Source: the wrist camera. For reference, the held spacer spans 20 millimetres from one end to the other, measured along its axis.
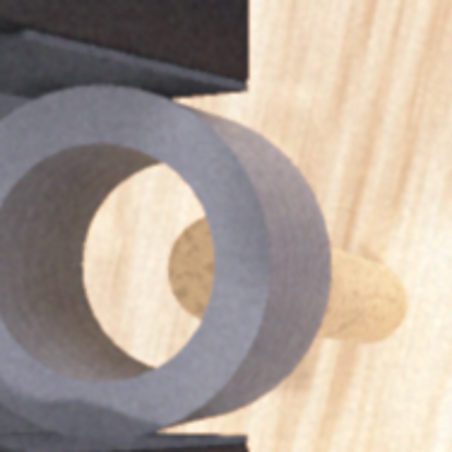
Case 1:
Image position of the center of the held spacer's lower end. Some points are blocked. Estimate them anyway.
(182, 266)
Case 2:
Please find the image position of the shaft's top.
(220, 268)
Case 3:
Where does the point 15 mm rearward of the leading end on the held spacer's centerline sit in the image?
(124, 264)
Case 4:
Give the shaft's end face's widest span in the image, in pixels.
111
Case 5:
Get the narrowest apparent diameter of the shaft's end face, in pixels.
106
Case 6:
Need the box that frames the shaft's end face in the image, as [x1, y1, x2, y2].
[167, 213, 274, 324]
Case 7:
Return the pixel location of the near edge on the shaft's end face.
(273, 280)
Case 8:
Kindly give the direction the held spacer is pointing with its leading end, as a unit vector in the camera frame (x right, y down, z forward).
[0.17, -0.04, 0.99]
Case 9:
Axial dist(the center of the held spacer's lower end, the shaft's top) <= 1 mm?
yes
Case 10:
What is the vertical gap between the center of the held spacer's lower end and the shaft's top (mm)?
1
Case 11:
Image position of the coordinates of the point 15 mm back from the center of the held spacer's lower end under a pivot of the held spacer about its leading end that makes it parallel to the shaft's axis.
(123, 253)
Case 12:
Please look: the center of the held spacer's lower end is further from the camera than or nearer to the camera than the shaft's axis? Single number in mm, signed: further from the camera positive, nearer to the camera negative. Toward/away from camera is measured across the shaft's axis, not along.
3
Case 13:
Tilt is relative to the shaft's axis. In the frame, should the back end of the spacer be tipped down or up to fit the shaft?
up
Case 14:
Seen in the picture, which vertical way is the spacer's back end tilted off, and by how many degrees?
Down, 3.2°
